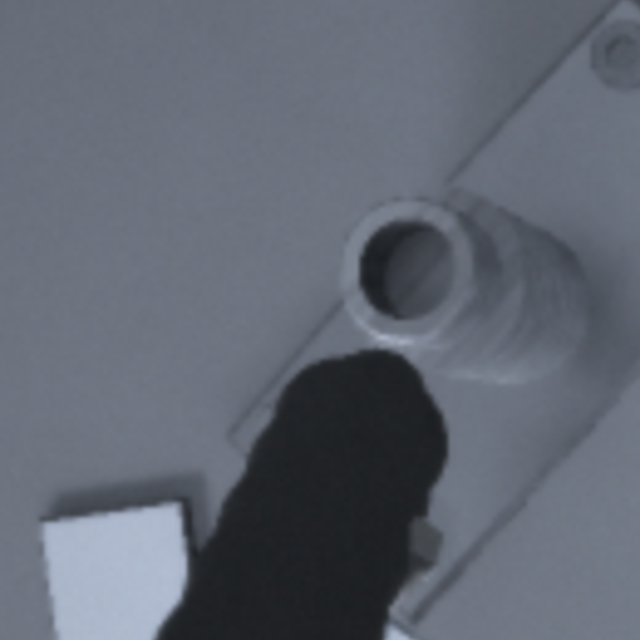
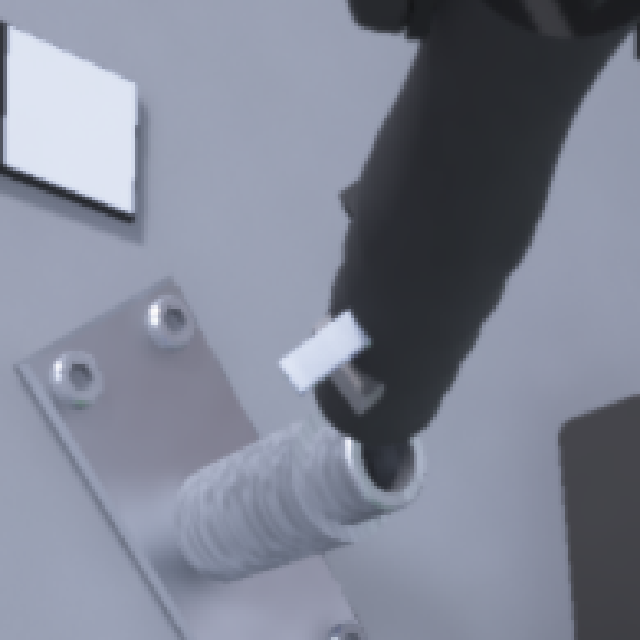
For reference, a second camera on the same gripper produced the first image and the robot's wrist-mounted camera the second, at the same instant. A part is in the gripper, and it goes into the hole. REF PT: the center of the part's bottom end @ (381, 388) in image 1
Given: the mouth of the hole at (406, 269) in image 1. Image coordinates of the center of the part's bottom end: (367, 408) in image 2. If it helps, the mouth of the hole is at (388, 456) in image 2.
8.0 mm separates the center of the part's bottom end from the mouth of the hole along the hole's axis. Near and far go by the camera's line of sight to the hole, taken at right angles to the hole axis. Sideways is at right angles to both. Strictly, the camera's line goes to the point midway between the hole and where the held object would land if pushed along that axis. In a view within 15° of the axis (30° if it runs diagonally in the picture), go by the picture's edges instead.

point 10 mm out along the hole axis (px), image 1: (368, 256)
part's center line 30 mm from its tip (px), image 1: (280, 620)
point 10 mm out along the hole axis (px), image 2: (448, 432)
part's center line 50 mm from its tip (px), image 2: (501, 69)
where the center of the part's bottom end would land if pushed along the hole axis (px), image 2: (321, 430)
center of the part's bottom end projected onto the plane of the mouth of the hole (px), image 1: (411, 391)
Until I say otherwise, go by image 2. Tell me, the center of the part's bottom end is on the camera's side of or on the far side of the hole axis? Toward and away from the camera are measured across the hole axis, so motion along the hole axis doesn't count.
camera's side
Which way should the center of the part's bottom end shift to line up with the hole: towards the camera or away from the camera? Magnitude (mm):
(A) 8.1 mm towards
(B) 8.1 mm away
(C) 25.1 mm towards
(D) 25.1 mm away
B
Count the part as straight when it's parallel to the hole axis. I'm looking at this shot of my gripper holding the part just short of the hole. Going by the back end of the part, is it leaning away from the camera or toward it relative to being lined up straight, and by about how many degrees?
Toward the camera, 26°
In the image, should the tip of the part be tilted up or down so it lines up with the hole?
up
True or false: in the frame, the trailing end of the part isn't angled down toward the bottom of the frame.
True
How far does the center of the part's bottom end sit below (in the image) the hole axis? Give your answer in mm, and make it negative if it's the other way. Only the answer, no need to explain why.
-5.6
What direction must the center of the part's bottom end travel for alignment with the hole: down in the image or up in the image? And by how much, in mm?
down, 5.6 mm
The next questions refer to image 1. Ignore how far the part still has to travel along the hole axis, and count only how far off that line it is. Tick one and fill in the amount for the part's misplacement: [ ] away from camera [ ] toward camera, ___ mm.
Toward camera, 2.6 mm
